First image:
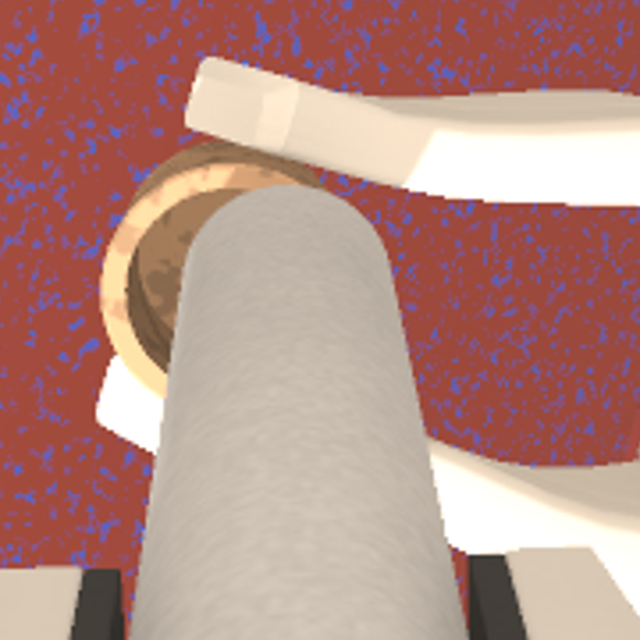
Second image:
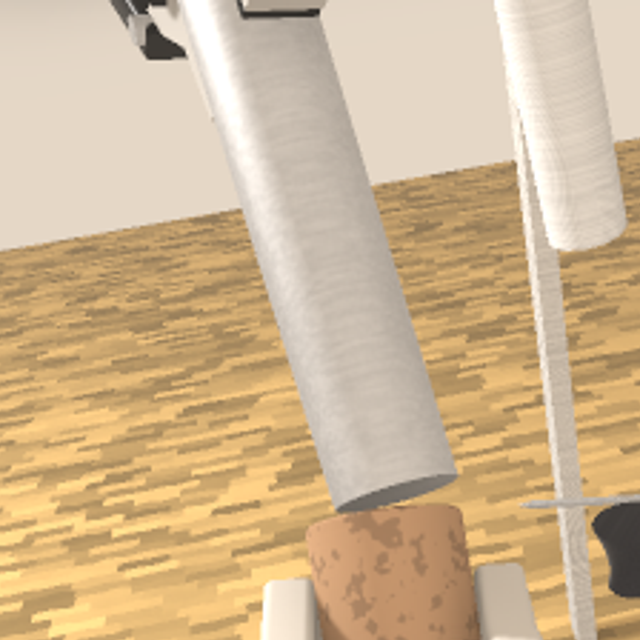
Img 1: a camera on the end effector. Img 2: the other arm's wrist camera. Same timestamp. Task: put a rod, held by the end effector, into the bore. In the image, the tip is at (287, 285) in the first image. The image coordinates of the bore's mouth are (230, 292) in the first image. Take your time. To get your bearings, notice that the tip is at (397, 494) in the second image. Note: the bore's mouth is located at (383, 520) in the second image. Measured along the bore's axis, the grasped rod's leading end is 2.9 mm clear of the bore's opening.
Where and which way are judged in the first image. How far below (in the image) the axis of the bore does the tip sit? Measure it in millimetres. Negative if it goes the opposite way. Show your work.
Tip at (287, 285), bore at (230, 292)
Gap along the axis ≈ 2.9 mm
Pushed straight in, it lands at (286, 280)
Its miss has a component of 11.5 px up in the image
Scale that way ≈ 10.41 px/mm
Offset = 11.5 / 10.41 = 1.1 mm
Answer: -1.1
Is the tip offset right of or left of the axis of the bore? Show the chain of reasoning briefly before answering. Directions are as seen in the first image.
Tip at (287, 285), bore at (230, 292)
Gap along the axis ≈ 2.9 mm
Pushed straight in, it lands at (286, 280)
Its miss has a component of 56.2 px right
Scale that way ≈ 10.53 px/mm
Offset = 56.2 / 10.53 = 5.3 mm
Answer: right
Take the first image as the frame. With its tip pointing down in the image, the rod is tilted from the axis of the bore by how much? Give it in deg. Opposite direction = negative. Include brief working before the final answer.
Tip at (287, 285)
50 mm back along its center line: (294, 523)
If it were straight, that would be at (303, 421)
The difference has a component of 103.9 px down in the image
At about 14.78 px/mm, that's 103.9 / 14.78 = 7.0 mm
Its back end leans asin(7.0 / 50) = 8° that way, so its tip points up in the image
Answer: -8
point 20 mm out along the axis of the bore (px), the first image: (227, 335)
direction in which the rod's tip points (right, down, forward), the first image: [-0.03, -0.22, 0.98]
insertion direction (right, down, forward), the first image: [-0.04, -0.08, 1.00]
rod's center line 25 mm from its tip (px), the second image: (348, 335)
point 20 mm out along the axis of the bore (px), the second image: (363, 394)
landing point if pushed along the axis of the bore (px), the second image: (400, 513)
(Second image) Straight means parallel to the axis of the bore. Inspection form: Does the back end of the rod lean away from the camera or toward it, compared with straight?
The back end leans 2° toward the camera.
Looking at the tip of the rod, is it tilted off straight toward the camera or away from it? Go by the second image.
Away
